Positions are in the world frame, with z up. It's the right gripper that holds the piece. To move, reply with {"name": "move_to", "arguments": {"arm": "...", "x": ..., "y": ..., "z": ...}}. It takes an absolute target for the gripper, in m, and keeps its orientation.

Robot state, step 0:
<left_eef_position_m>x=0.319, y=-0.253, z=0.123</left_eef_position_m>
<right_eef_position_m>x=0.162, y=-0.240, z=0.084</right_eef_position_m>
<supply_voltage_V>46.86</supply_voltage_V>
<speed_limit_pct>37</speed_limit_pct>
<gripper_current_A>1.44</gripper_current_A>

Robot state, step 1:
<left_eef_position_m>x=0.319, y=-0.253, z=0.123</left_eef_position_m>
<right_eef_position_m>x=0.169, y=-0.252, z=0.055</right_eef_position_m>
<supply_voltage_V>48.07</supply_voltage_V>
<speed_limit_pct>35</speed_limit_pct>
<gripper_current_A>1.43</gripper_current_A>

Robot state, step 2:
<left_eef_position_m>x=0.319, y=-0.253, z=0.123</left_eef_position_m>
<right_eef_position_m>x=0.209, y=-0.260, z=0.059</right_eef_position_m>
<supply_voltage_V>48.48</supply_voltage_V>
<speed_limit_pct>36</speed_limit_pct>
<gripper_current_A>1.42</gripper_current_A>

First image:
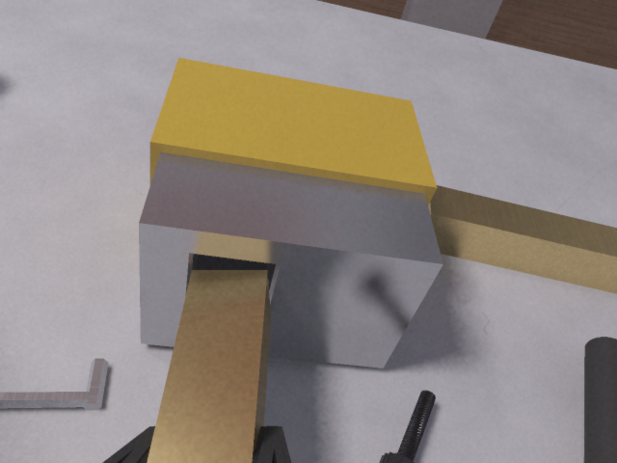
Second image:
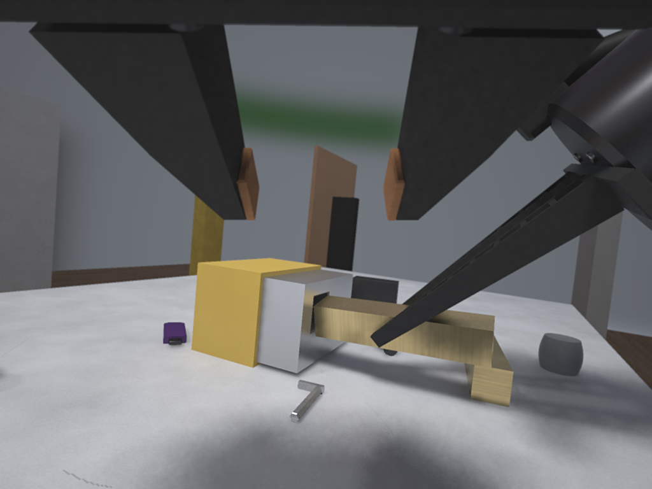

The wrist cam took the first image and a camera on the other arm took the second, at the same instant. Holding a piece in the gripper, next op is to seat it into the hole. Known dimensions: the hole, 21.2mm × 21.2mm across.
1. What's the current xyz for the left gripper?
x=0.319, y=-0.253, z=0.123
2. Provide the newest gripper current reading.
1.42 A
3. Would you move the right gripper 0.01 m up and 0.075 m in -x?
{"name": "move_to", "arguments": {"arm": "right", "x": 0.134, "y": -0.260, "z": 0.069}}
